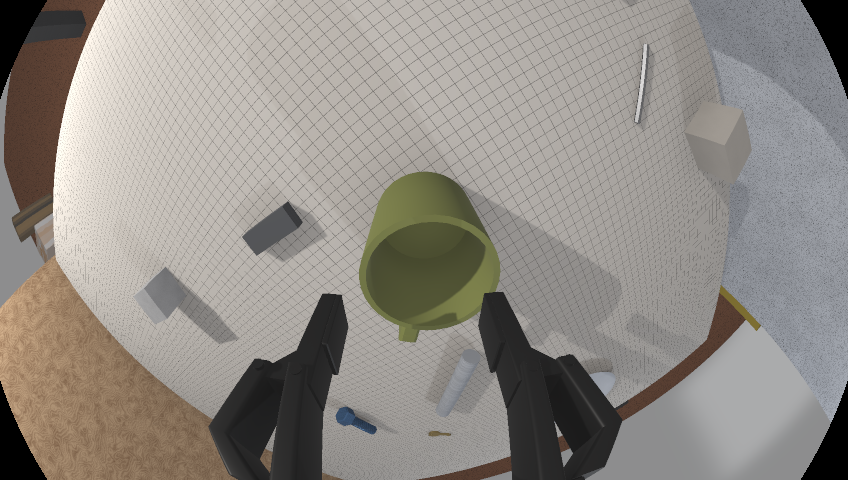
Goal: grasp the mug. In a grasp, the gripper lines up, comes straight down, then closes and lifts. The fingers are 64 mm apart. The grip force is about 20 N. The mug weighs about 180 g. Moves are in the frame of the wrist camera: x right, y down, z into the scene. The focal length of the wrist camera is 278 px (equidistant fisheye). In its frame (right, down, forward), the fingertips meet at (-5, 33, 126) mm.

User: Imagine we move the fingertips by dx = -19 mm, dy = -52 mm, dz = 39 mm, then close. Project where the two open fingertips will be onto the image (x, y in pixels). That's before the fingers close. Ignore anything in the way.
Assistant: (332, 210) and (436, 209)

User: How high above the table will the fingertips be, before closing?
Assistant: 36 mm

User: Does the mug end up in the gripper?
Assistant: No

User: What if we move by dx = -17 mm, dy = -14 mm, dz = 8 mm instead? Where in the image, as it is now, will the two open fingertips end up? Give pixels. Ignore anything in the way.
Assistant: (316, 278) and (444, 278)

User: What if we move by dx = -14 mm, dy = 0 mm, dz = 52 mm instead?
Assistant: (347, 290) and (444, 290)

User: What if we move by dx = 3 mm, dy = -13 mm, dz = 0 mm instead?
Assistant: (350, 284) and (487, 283)

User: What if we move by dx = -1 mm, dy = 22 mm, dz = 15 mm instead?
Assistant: (354, 344) and (472, 342)

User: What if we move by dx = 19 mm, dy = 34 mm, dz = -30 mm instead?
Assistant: (377, 410) and (532, 399)

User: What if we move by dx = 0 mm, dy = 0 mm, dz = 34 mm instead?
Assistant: (361, 297) and (469, 295)

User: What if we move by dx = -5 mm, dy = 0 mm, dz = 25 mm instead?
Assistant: (348, 300) and (462, 299)

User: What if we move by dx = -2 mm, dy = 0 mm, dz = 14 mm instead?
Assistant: (349, 304) and (472, 303)
